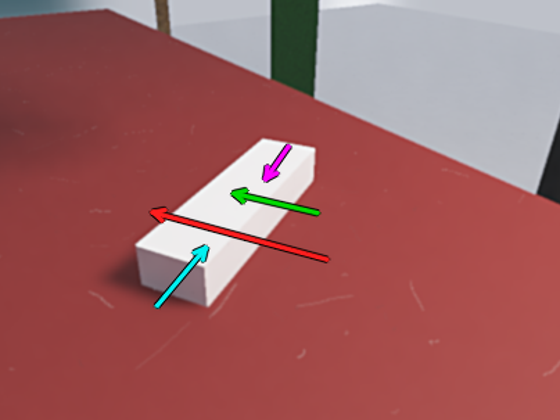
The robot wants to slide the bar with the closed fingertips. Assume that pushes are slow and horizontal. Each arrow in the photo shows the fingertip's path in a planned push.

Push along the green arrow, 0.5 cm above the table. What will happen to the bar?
It slides, and turns counterclockwise by about 35° (seen from above).
